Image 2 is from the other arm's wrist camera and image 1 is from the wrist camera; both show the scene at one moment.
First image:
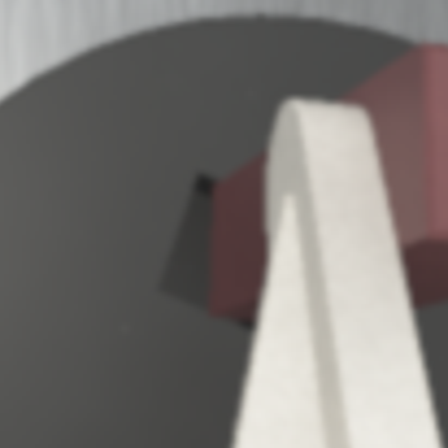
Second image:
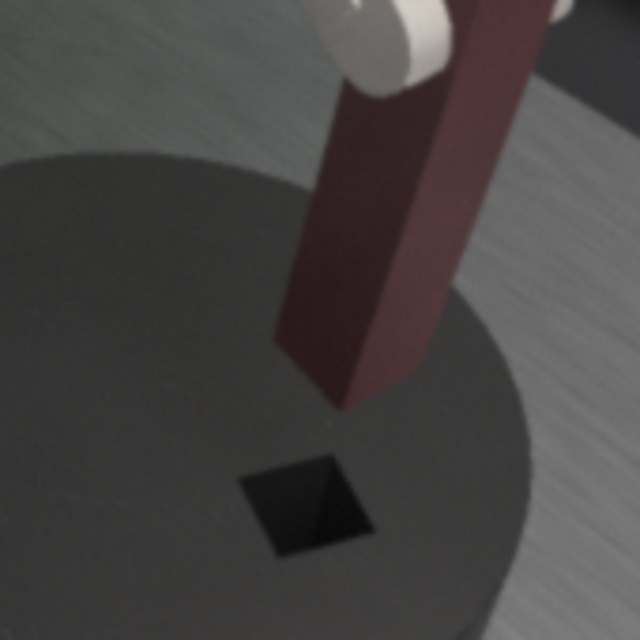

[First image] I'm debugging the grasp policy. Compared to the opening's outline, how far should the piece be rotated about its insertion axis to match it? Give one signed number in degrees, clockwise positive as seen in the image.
17°
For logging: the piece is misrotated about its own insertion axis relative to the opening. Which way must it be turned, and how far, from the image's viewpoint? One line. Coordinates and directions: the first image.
clockwise 17 degrees
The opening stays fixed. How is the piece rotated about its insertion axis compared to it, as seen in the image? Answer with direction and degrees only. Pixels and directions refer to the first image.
counterclockwise 17 degrees
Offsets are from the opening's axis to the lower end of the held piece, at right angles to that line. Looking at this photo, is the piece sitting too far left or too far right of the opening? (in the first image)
It's sitting too far left.
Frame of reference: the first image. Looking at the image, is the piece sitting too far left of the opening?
Yes
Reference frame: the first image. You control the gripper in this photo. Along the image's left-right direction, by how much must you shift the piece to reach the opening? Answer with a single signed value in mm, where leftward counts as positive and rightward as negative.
-2 mm
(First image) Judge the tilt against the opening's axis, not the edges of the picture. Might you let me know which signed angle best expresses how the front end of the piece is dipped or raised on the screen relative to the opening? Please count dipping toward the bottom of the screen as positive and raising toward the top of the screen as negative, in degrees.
+6°
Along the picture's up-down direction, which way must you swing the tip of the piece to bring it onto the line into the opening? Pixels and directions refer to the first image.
Upward
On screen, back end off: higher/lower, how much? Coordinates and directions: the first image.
Higher, 6°
